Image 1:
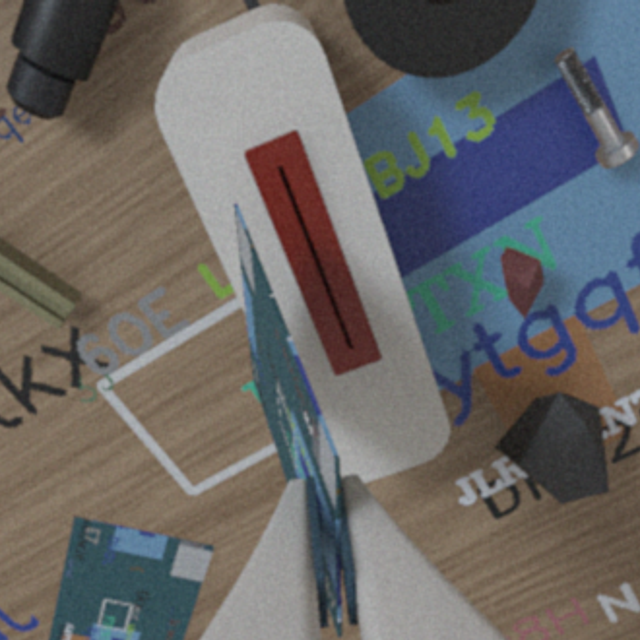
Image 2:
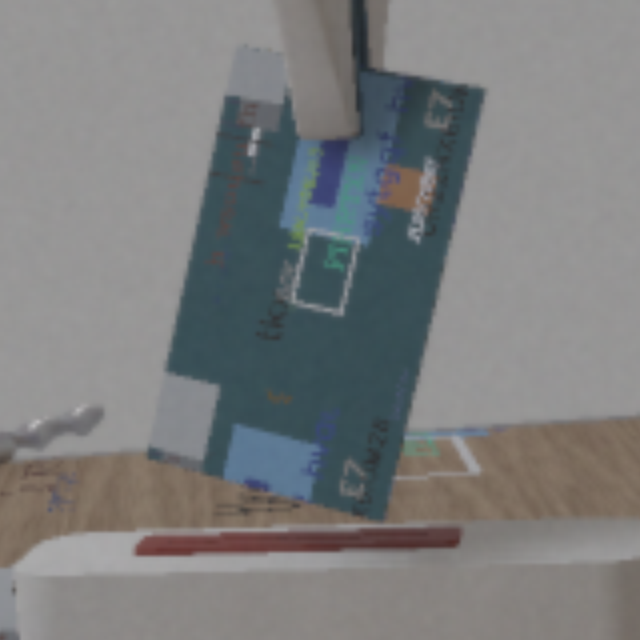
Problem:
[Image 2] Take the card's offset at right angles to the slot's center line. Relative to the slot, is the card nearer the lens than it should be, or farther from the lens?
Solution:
Nearer

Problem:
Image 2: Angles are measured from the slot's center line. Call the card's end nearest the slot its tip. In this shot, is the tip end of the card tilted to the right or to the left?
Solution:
It's tilted to the left.

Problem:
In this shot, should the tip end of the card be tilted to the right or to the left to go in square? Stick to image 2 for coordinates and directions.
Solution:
It should be tilted to the right.

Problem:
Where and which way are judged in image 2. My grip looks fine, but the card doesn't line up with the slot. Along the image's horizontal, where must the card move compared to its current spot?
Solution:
To the right of it.

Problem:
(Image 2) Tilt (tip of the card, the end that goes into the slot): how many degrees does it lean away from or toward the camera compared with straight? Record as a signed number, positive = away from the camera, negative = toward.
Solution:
-4°

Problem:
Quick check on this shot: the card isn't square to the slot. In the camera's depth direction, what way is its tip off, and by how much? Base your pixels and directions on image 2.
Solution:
Toward the camera, 4°

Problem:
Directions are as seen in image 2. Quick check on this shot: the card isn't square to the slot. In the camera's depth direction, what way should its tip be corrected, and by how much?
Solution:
Away from the camera, 4°
